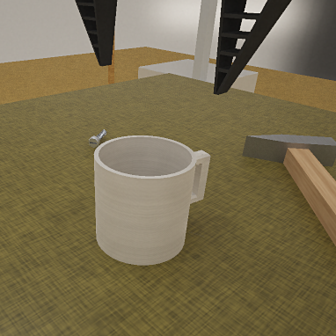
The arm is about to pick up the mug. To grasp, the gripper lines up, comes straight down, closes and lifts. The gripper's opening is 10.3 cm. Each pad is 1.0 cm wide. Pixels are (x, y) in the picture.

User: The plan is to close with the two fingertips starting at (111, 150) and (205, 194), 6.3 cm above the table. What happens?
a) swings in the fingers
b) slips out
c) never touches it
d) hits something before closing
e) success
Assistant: e
